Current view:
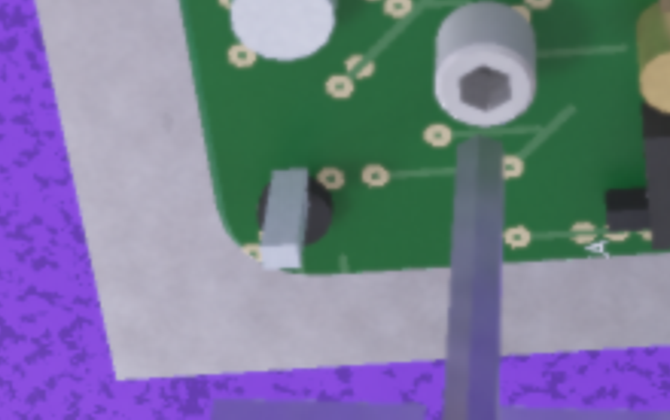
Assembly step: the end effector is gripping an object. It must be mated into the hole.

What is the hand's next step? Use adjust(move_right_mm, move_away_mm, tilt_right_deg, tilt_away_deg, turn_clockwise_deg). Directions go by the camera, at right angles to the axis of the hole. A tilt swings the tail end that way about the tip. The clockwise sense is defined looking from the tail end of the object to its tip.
adjust(0.2, 0.1, 0, 0, 0)

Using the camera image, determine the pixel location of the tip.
(481, 152)

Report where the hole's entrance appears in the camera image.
(485, 88)

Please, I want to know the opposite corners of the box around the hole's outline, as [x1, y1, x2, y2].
[458, 65, 511, 111]

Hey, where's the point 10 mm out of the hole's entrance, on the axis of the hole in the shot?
(482, 187)

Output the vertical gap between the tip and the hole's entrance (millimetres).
7

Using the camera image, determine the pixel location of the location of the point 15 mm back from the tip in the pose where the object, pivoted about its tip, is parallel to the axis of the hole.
(476, 320)

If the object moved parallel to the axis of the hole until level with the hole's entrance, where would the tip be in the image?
(482, 87)
